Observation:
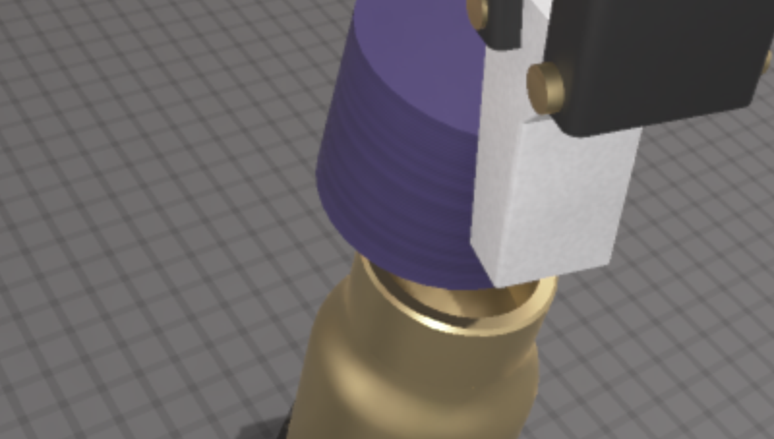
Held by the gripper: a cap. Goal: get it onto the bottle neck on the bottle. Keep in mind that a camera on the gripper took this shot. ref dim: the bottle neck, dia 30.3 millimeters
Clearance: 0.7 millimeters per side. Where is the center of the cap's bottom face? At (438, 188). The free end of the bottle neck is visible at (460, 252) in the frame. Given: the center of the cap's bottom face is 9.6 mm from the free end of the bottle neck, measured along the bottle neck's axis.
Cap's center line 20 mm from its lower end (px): (475, 89)
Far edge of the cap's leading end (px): (466, 110)
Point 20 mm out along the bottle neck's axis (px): (494, 154)
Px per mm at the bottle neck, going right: 6.8
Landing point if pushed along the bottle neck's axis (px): (424, 233)
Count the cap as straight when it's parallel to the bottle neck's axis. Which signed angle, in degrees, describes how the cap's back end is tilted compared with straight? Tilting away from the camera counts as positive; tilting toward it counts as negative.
-3.8°
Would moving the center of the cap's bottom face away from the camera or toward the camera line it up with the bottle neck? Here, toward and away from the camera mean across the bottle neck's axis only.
Toward
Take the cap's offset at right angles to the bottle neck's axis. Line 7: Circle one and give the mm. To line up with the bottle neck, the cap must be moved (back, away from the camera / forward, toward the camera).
Forward, toward the camera, 1.3 mm
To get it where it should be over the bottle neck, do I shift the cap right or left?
right
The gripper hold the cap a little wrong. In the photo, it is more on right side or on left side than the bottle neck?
Left side
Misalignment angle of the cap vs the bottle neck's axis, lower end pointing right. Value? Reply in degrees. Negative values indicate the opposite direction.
-2.4
